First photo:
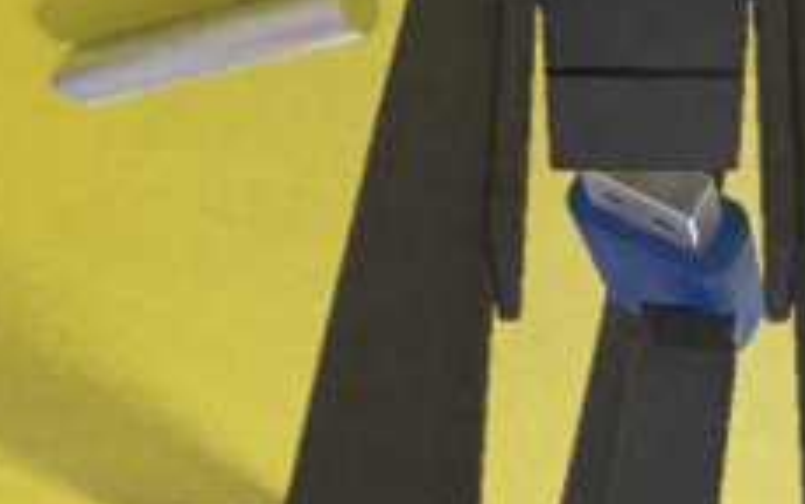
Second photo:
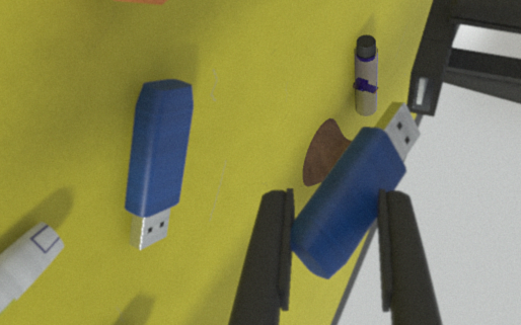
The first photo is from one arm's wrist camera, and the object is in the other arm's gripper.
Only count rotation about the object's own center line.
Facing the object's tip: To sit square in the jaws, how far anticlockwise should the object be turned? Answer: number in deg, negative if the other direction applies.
32.6
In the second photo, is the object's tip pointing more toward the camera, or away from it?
Away
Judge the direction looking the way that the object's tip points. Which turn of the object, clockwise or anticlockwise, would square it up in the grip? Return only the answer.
Clockwise
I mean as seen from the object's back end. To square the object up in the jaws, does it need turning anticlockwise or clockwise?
Clockwise
